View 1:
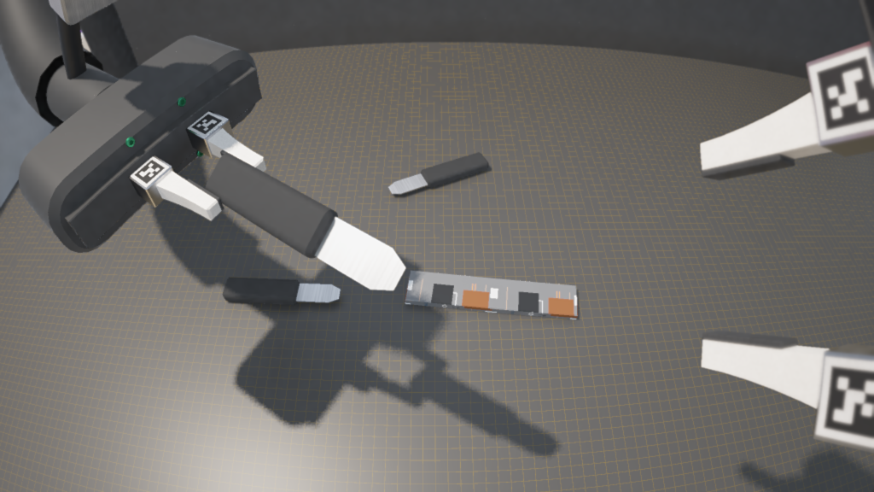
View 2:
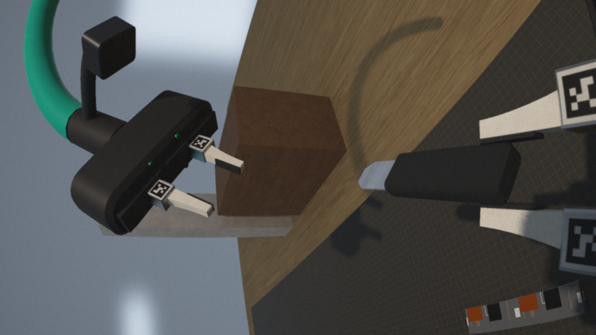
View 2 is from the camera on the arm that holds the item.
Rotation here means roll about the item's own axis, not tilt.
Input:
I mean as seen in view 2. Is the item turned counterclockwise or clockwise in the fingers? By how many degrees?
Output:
31 degrees clockwise
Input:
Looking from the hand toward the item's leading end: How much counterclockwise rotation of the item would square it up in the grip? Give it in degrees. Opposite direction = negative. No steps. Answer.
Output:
31
